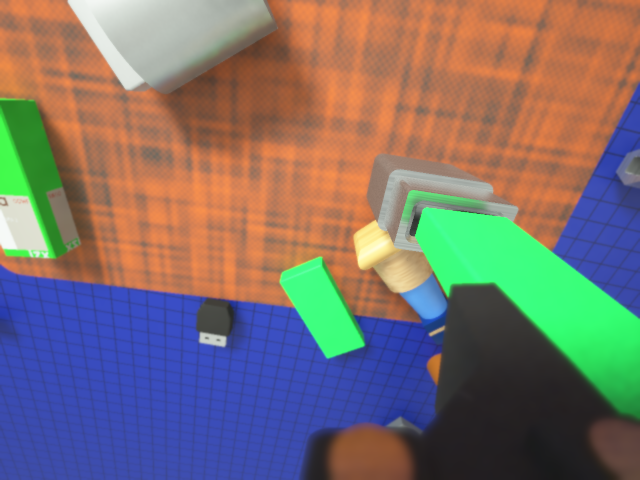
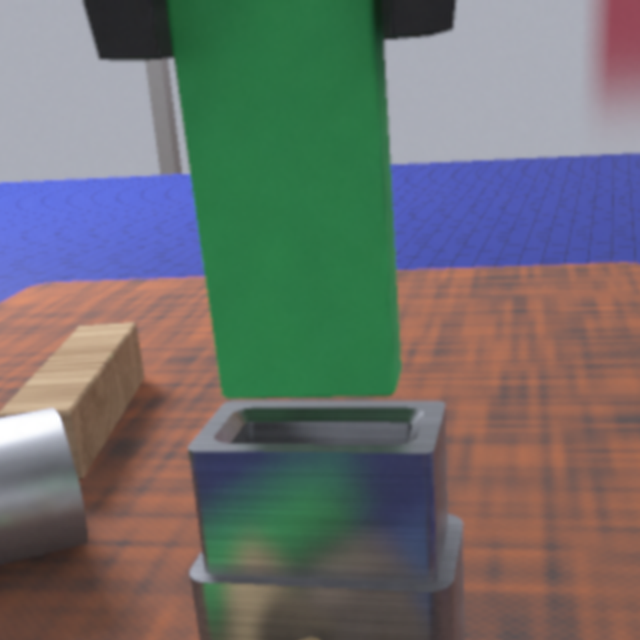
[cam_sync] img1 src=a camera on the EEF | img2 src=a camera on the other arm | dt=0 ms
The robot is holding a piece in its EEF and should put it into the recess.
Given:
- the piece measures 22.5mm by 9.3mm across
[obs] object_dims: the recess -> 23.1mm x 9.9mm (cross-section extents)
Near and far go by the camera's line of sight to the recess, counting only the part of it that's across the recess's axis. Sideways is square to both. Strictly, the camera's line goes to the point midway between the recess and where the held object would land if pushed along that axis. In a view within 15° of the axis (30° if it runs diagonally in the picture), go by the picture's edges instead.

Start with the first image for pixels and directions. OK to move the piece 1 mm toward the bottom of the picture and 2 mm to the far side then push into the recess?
No. Swing the piece's rear end 3 degrees toward the top of the picture, pivoting on its tip. Then make that move, and guide it straight in.
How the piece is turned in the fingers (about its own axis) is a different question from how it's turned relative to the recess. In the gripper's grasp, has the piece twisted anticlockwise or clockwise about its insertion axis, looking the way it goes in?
Clockwise
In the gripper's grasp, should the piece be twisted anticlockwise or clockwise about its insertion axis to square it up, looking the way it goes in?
Anticlockwise
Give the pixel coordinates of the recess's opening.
[454, 228]
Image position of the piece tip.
[459, 227]
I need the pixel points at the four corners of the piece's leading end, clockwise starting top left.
[424, 208], [505, 218], [493, 245], [416, 236]
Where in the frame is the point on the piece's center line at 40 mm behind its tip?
[563, 343]
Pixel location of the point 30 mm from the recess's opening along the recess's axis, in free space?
[514, 287]
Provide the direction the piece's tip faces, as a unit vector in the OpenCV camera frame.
[0.03, -0.46, 0.89]
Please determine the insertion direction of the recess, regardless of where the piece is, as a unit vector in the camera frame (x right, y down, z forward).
[0.02, -0.42, 0.91]
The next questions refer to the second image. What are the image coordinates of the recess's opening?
[319, 425]
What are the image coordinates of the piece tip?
[312, 385]
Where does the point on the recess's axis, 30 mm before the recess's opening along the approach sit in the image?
[300, 187]
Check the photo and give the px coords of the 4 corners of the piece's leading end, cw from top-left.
[240, 375], [398, 372], [391, 396], [225, 399]
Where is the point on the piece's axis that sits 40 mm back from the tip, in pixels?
[280, 52]
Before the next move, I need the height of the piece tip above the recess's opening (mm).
5 mm
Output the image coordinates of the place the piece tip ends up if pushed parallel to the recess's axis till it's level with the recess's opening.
[315, 419]
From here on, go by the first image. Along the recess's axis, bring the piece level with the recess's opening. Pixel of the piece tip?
[453, 221]
